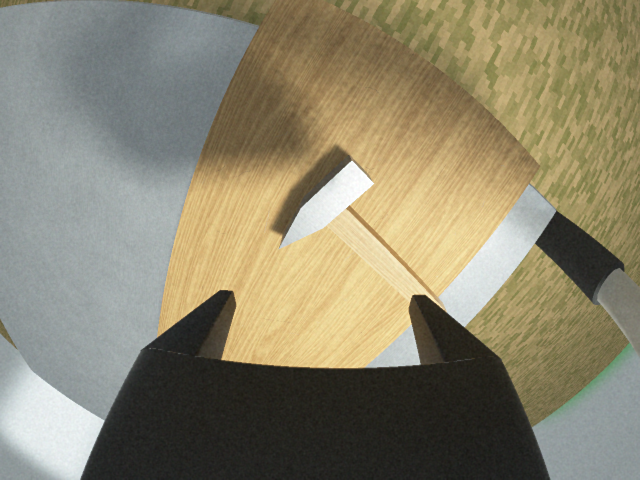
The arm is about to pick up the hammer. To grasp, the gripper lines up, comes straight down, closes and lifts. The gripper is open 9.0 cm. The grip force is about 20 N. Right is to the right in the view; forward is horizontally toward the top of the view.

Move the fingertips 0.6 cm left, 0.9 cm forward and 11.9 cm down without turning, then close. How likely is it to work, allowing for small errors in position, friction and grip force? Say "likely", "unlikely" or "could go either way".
could go either way

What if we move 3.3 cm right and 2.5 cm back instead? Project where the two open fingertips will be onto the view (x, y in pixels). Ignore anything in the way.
(299, 334) and (451, 331)

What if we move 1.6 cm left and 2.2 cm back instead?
(215, 324) and (373, 331)
